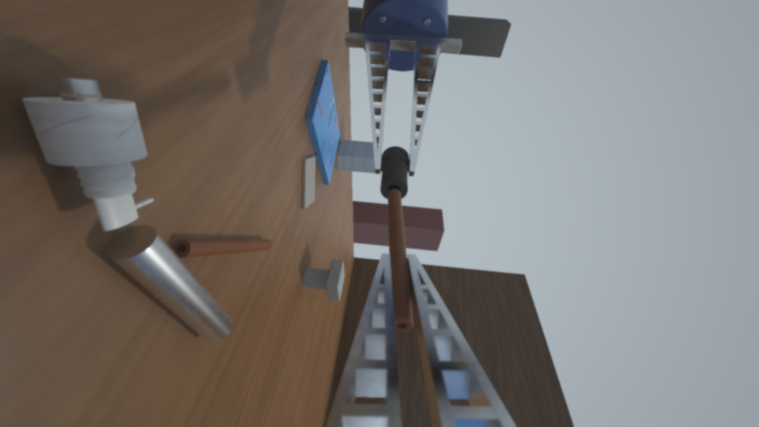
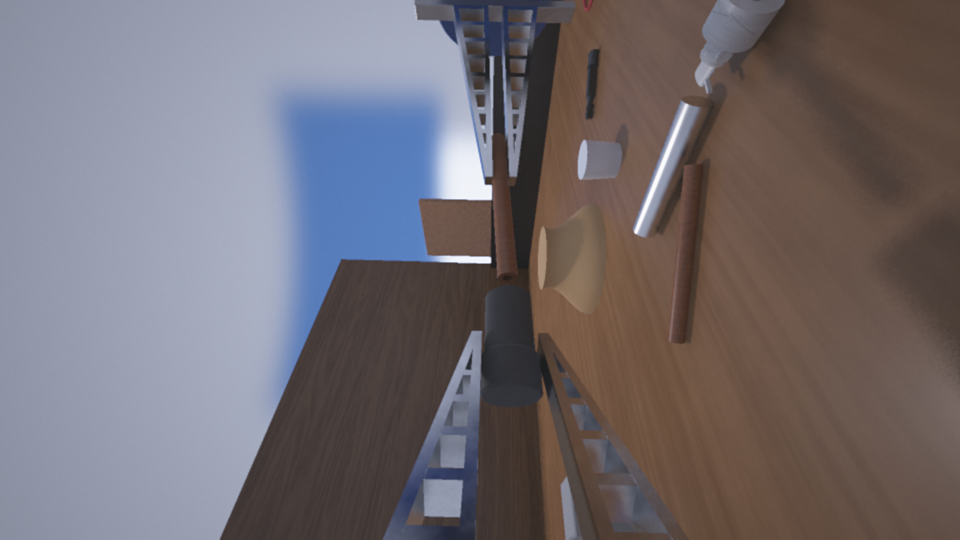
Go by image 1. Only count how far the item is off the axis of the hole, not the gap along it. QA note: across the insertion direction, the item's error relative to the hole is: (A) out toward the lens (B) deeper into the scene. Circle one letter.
A

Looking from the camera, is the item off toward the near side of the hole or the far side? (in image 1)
Near side

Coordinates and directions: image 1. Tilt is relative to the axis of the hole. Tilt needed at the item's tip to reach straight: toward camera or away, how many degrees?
Toward, 6.7°

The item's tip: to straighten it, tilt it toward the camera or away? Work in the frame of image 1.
Toward, by 6.7°.

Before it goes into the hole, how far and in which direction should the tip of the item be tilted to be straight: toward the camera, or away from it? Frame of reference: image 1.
6.7° toward the camera

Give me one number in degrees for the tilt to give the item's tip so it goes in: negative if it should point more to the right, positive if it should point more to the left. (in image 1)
-3.0°

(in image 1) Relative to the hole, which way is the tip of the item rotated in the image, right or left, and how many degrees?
Left, 3.0 degrees

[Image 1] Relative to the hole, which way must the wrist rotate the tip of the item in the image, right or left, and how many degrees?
Right, 3.0 degrees
